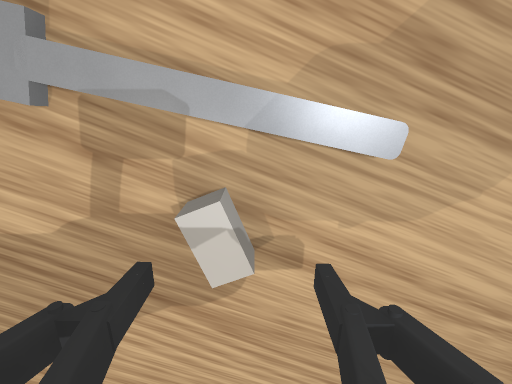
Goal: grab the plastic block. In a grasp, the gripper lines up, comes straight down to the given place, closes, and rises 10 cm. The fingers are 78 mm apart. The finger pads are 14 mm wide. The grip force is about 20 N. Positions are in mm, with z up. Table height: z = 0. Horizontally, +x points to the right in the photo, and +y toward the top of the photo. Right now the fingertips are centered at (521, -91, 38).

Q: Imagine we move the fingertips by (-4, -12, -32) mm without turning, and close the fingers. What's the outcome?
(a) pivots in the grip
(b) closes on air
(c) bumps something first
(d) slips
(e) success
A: e

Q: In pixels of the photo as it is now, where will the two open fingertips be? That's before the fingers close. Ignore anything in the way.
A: (168, 258) and (294, 260)

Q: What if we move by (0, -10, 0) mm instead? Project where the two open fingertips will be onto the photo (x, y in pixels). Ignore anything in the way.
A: (155, 291) and (313, 293)

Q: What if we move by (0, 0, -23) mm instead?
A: (169, 249) and (305, 250)

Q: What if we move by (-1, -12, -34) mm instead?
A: (174, 257) and (298, 259)

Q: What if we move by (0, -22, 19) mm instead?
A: (142, 342) and (320, 344)
